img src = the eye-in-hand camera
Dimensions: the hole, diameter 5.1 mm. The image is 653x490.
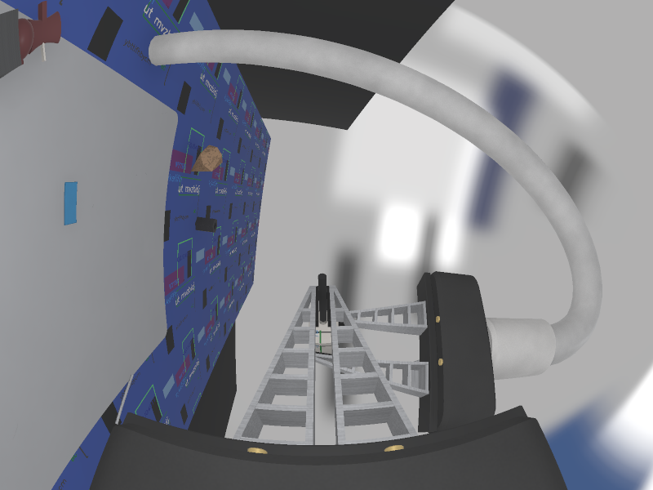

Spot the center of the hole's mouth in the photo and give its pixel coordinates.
(323, 320)
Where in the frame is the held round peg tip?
(323, 318)
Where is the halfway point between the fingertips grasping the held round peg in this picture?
(322, 289)
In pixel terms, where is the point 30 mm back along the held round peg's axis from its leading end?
(322, 284)
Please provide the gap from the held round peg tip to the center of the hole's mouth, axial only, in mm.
19.1 mm
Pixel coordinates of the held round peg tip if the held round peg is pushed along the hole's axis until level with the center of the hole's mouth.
(323, 331)
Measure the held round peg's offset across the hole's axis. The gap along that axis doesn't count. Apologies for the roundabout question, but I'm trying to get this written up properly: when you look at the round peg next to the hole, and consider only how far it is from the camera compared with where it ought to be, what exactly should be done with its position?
Move it farther from the camera
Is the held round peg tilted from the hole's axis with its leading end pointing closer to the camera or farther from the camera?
Closer
